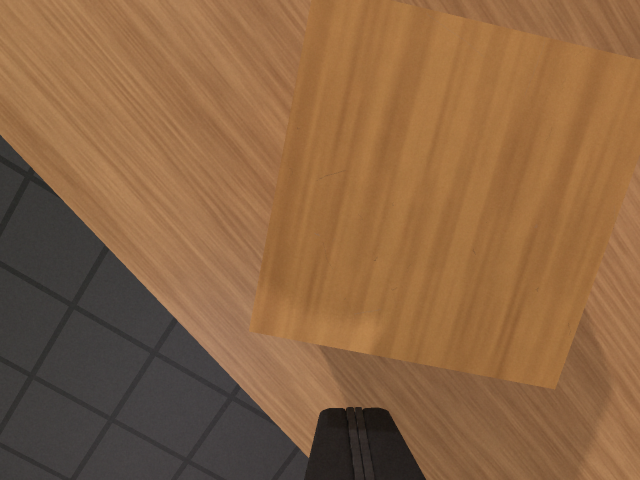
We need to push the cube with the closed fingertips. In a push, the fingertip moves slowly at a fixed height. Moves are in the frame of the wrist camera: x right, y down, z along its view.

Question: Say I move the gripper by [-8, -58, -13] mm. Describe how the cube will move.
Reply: It slides, and turns clockwise by about 20° (seen from above).

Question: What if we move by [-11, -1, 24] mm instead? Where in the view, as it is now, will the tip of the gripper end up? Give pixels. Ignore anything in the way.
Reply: [314, 379]
